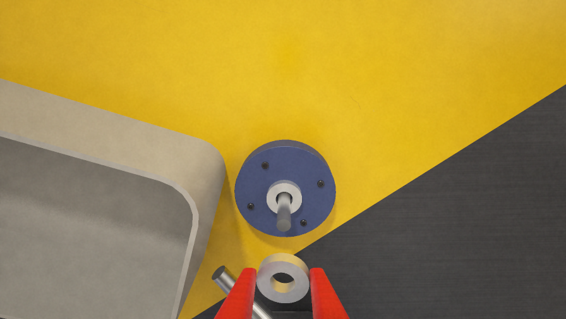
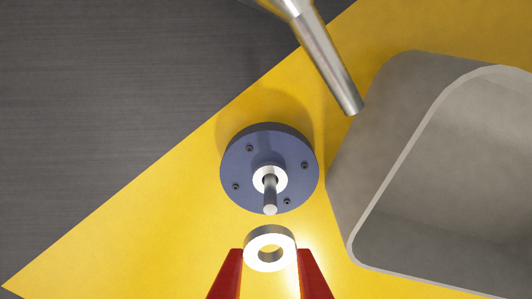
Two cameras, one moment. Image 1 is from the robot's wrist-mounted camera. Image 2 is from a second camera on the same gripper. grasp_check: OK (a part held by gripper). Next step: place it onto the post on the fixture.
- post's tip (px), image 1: (283, 225)
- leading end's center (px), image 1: (283, 273)
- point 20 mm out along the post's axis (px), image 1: (283, 254)
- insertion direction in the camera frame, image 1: [0.00, -0.35, 0.94]
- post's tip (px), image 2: (270, 209)
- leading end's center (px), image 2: (269, 243)
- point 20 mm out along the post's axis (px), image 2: (270, 242)
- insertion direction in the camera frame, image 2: [0.00, -0.46, 0.89]
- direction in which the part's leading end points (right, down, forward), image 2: [-0.11, -0.46, 0.88]
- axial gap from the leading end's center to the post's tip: 25.3 mm
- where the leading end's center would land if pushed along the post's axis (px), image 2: (269, 201)
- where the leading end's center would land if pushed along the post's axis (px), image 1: (284, 234)
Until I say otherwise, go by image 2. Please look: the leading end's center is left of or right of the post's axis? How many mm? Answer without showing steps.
0.4 mm left
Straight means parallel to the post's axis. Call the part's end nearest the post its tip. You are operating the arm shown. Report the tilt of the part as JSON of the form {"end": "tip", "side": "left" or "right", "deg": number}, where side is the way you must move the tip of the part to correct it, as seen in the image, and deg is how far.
{"end": "tip", "side": "right", "deg": 6}
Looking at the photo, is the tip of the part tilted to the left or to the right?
To the left.
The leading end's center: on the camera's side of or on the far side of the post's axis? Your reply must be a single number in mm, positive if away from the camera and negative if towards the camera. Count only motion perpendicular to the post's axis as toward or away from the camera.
-4.8
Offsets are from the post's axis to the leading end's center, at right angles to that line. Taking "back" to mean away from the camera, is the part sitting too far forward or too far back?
too far forward
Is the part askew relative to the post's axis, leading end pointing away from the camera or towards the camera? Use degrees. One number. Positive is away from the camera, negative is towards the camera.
0
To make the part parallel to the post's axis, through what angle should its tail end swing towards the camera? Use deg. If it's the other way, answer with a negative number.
0
